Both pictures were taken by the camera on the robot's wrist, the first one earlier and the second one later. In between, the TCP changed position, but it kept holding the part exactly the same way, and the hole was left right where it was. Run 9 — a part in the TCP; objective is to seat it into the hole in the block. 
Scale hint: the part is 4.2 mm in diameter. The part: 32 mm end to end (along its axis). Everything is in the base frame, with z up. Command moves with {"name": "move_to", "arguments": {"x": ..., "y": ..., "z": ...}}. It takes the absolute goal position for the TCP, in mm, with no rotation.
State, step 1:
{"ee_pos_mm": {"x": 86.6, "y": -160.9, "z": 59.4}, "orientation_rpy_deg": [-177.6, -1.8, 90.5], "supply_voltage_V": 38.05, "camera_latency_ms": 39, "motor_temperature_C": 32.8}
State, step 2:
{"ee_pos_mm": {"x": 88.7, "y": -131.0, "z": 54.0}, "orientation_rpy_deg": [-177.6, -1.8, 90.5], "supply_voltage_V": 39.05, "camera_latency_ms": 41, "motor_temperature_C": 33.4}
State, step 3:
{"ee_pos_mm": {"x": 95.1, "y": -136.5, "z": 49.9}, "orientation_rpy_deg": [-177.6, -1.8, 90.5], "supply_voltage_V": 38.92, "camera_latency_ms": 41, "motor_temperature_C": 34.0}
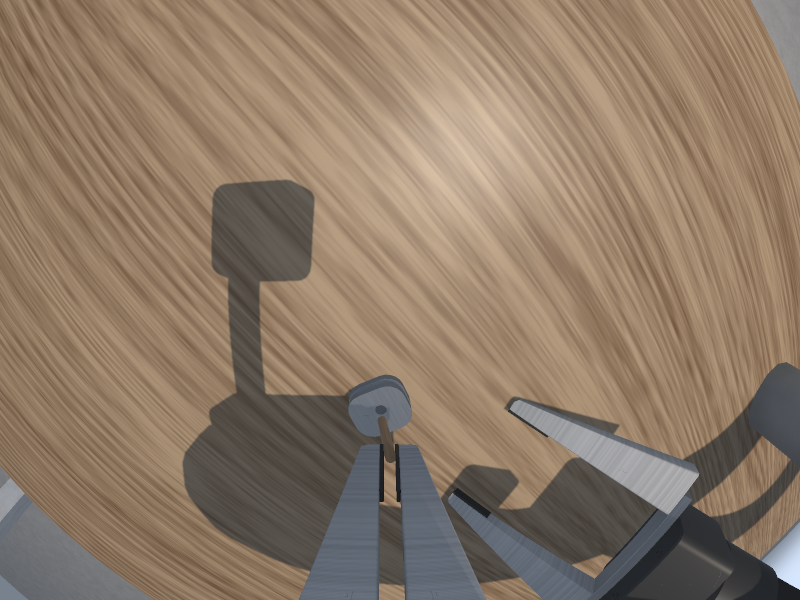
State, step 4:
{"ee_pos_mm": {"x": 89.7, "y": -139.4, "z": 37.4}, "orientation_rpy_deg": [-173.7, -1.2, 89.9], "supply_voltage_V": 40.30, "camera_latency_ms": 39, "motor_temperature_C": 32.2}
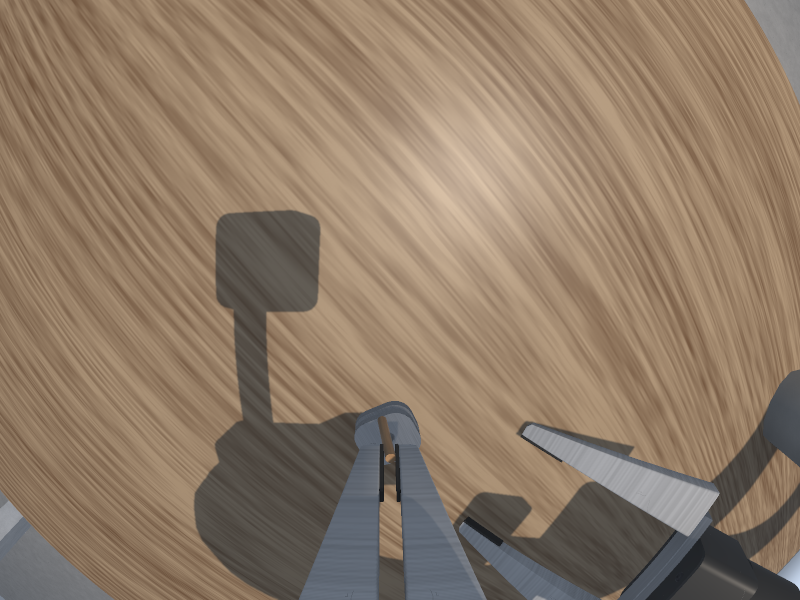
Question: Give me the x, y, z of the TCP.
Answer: {"x": 89.7, "y": -139.4, "z": 37.4}
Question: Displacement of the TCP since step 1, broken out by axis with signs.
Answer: {"x": 3.1, "y": 21.5, "z": -22.0}
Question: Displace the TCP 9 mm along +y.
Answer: {"name": "move_to", "arguments": {"x": 89.7, "y": -130.4, "z": 37.4}}
